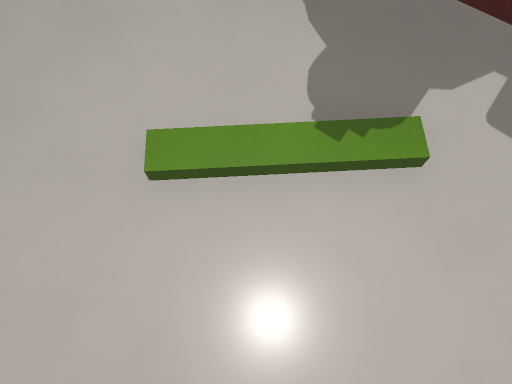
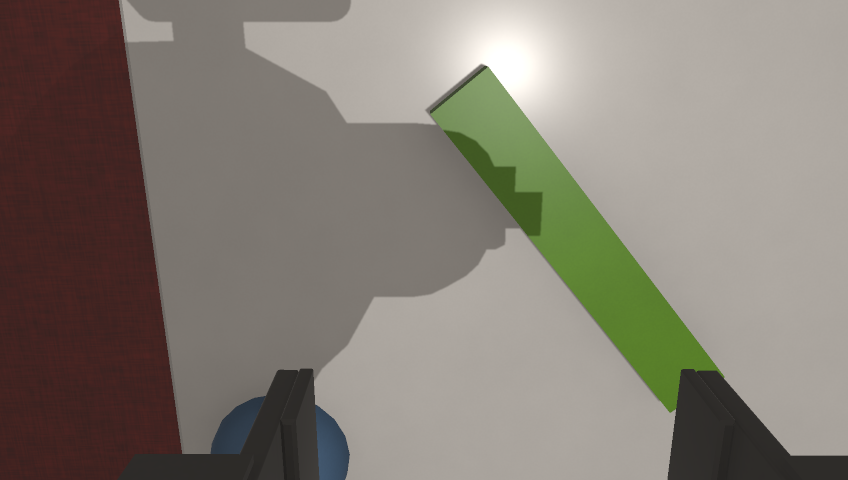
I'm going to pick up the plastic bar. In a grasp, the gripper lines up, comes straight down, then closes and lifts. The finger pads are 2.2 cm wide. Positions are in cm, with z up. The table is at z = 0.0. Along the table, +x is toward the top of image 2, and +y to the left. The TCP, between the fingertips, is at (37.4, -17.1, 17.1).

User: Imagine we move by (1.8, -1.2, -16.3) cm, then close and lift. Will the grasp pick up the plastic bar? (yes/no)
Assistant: no

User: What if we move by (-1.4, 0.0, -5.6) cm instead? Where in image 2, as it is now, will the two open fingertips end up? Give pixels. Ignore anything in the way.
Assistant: (357, 351) and (581, 351)
